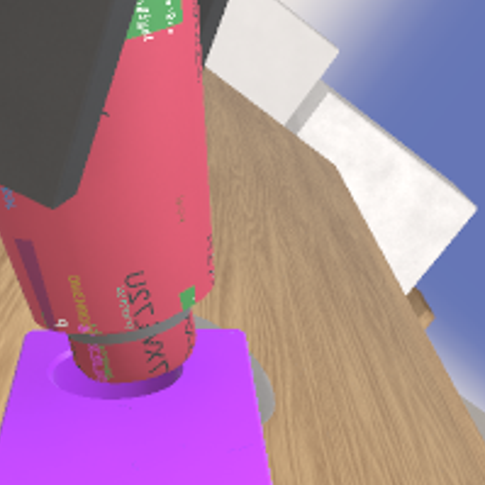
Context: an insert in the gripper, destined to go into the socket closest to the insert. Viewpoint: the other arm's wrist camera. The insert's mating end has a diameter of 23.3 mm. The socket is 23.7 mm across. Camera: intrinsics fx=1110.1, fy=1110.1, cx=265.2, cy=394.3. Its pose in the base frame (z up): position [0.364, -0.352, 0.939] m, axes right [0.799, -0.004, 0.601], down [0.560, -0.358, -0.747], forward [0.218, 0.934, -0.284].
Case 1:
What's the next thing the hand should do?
Swing the insert's rear end 10° right, pivoting on its leading end. Move the insert 4.2 mm left. Then slide it straight in.
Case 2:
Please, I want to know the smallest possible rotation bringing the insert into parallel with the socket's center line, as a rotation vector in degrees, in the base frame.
[0, 10, 1]
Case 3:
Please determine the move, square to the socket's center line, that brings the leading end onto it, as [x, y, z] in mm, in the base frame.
[-3.3, -0.6, -2.4]
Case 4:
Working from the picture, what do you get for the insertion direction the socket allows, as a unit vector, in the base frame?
[0.57, 0.10, -0.81]
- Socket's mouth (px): (115, 368)
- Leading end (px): (137, 357)
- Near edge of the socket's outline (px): (116, 397)
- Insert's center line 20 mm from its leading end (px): (115, 258)
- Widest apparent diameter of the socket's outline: 126 px
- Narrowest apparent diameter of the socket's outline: 54 px
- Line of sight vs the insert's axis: 67°
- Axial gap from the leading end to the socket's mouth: 2.0 mm
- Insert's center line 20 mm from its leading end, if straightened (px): (135, 257)
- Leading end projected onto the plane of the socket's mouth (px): (138, 367)
